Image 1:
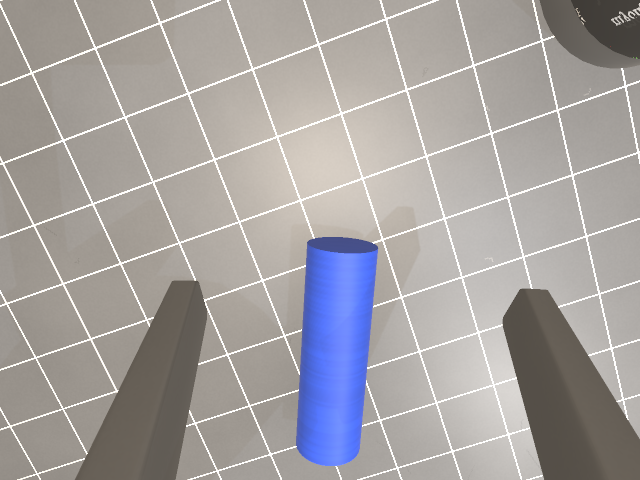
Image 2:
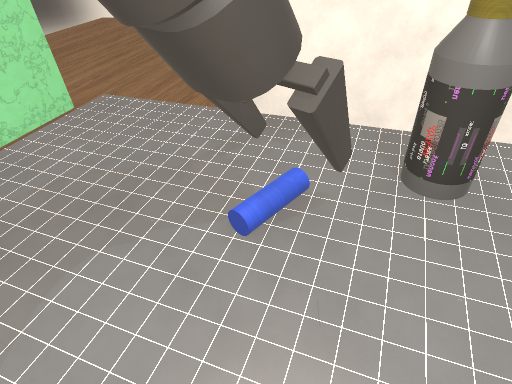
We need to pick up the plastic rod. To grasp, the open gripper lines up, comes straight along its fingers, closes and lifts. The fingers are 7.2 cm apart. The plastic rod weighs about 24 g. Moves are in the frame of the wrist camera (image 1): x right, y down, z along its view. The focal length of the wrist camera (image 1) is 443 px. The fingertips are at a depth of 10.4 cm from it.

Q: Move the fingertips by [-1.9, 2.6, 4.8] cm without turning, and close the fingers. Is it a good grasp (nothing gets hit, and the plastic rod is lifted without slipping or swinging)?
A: Yes.

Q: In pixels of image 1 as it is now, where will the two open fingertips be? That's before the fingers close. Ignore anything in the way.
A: [186, 354] and [396, 358]

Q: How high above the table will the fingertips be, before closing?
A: 0.5 cm
